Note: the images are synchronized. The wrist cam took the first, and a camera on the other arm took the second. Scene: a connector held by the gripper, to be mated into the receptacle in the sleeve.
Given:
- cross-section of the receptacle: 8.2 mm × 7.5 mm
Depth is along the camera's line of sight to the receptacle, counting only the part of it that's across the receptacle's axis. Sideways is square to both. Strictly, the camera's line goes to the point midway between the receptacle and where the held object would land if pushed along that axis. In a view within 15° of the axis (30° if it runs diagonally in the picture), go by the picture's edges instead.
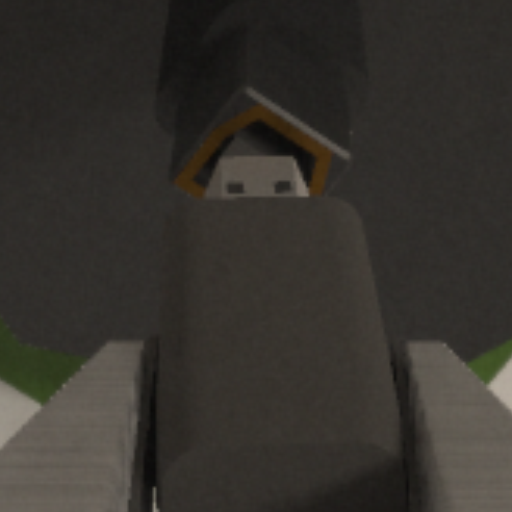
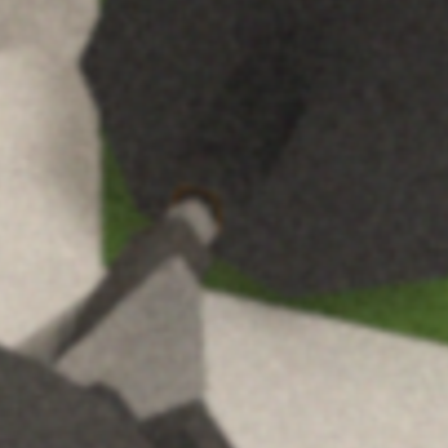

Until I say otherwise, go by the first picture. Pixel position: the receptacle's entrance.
(260, 172)
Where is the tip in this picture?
(256, 198)
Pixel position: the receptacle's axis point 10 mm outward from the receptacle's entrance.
(259, 236)
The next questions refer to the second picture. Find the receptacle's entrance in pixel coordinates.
(196, 208)
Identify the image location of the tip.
(191, 219)
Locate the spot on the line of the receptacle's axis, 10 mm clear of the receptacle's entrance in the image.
(180, 234)
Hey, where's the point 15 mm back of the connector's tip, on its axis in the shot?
(167, 256)
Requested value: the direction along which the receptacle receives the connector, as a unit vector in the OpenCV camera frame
[0.38, -0.40, 0.83]
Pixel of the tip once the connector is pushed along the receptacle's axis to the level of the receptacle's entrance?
(197, 210)
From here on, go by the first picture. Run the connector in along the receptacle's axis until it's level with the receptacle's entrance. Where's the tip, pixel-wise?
(256, 178)
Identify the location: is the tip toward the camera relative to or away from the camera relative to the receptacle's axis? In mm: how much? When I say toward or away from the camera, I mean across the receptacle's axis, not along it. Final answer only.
Away, 0.5 mm
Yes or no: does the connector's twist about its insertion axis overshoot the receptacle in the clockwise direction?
No
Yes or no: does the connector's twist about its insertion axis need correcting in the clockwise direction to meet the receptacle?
Yes
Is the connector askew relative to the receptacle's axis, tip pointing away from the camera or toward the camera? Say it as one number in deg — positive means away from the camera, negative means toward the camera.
2
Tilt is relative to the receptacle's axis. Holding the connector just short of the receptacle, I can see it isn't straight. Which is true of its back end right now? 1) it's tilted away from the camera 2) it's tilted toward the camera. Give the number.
2
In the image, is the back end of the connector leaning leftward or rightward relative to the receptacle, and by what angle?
Rightward, 3°
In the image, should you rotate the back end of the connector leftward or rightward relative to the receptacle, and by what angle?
Leftward, 3°
